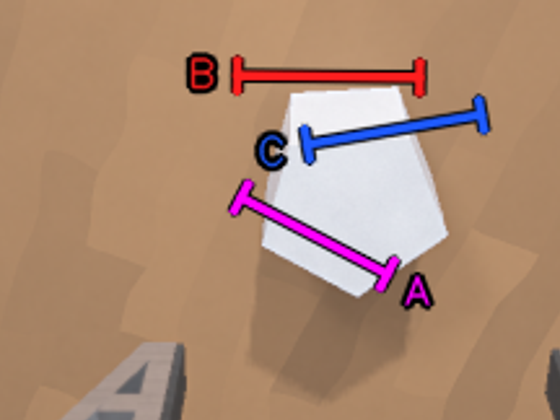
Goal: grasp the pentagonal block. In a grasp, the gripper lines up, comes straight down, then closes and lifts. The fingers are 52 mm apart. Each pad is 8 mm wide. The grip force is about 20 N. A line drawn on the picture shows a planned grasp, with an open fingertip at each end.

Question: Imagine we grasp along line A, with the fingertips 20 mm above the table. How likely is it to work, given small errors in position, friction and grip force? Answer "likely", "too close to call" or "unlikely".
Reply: likely
